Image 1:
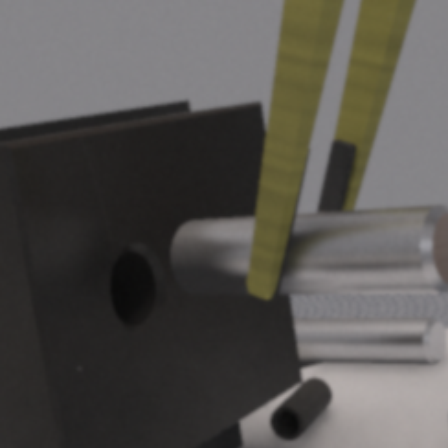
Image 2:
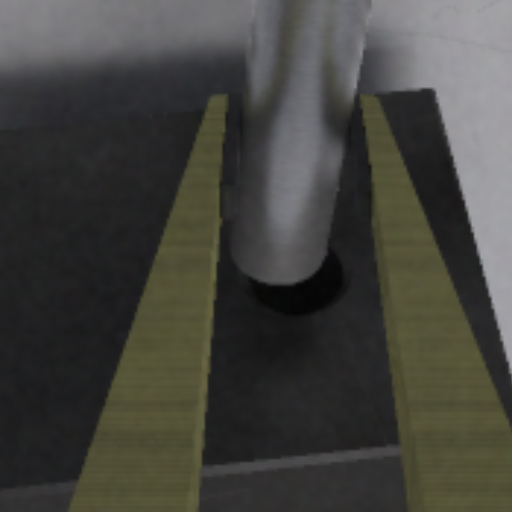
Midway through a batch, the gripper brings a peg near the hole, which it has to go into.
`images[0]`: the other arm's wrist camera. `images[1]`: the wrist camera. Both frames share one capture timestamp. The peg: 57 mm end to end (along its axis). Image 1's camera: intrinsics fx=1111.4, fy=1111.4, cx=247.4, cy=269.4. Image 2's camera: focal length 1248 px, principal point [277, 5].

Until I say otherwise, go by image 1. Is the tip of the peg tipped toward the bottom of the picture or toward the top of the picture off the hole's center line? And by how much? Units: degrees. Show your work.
Tip at [191, 258]
50 mm back along its center line: [415, 249]
If it were straight, that would be at [433, 243]
The difference has a component of 6.0 px toward the bottom of the picture
At about 6.02 px/mm, that's 6.0 / 6.02 = 1.0 mm
Its tail end leans asin(1.0 / 50) = 1° that way, so its tip points toward the top of the picture
=> Up, 1 degree
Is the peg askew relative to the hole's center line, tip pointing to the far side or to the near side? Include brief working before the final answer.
If it were straight, the peg would be seen about 55° from end-on
It's seen about 47° from end-on
Its tail end leans 55 - 47 = 8° to the near side, so its tip points to the far side
=> Far side
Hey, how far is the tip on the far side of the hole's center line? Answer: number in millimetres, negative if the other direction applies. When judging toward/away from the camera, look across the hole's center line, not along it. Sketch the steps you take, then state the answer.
Image 1: tip at [191, 258], hole at [139, 288]
Image 2: tip at [276, 250], hole at [295, 268]
Let g be the gap along the axis, d the offset away from image 1's camera, and s the offset downward in image 1
s ≈ -5.4 mm
In image 1 it looks 10.2 mm out along the axis: 0.79 g + 0.62 d + 0.01 s = 10.2
In image 2 it looks -2.7 mm across the axis (right is positive): -0.99 d + 0.12 s = -2.7
Solving: g = 11.4 mm, d = 2.1 mm
=> 2.1
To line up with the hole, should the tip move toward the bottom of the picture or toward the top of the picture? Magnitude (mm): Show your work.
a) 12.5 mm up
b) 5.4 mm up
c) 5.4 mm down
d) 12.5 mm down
Tip at [191, 258], hole at [139, 288]
Gap along the axis ≈ 11.4 mm
Pushed straight in, it lands at [144, 260]
Its miss has a component of 27.2 px toward the top of the picture
Scale that way ≈ 5.07 px/mm
Offset = 27.2 / 5.07 = 5.4 mm
=> c
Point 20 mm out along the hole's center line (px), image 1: [223, 284]
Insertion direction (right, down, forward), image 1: [-0.84, 0.04, 0.54]
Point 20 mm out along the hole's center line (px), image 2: [291, 183]
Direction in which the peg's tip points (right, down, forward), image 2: [-0.09, 0.76, 0.65]
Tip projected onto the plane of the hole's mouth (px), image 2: [279, 297]
